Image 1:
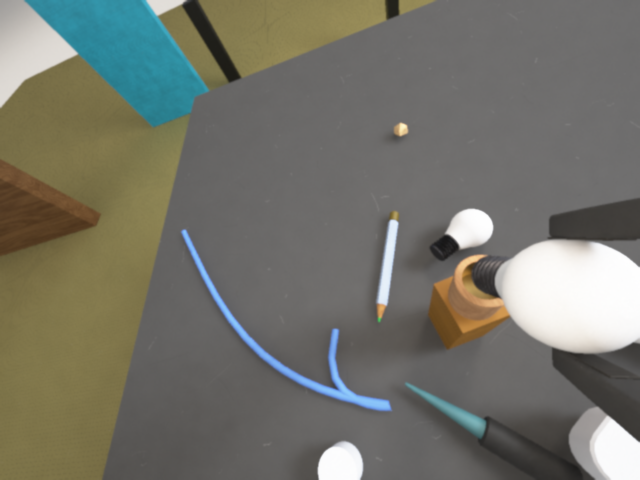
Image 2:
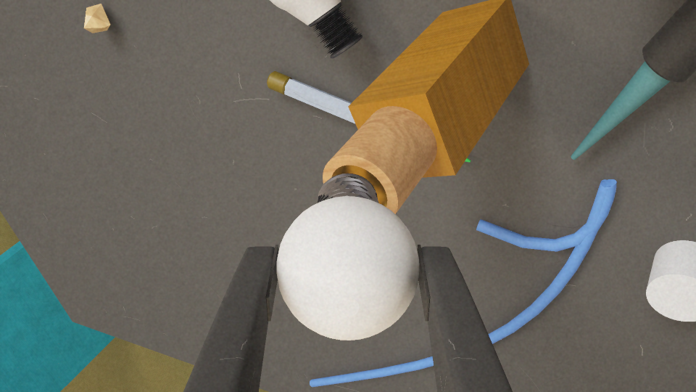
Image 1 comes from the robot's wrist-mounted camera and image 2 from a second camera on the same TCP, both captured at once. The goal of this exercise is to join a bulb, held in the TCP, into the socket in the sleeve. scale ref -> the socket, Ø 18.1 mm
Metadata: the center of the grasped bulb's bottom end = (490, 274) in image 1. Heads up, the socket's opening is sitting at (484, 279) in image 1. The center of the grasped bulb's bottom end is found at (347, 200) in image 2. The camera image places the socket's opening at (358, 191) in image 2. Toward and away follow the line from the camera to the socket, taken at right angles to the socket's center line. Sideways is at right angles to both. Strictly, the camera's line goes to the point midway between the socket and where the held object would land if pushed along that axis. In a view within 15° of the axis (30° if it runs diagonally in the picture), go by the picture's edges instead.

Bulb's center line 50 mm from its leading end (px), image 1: (618, 306)
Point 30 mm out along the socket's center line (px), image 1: (503, 251)
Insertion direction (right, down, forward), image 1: [0.29, 0.47, 0.83]
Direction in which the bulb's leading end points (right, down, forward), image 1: [0.02, -0.01, 1.00]
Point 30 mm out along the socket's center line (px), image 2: (302, 260)
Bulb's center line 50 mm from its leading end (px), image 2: (347, 300)
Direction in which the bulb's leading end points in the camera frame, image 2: [0.00, -0.40, 0.91]
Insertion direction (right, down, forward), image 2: [0.48, -0.57, 0.66]
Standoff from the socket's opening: 5.6 mm
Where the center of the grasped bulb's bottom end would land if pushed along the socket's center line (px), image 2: (357, 188)
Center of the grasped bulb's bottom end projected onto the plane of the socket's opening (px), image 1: (487, 278)

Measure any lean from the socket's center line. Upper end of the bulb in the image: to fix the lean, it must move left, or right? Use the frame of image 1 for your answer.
left

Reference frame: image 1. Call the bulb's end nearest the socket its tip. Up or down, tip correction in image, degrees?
Down 30°

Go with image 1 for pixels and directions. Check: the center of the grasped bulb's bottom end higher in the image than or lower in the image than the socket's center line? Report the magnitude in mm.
Higher, 0.3 mm

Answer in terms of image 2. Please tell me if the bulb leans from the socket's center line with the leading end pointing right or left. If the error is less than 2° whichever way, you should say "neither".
Left
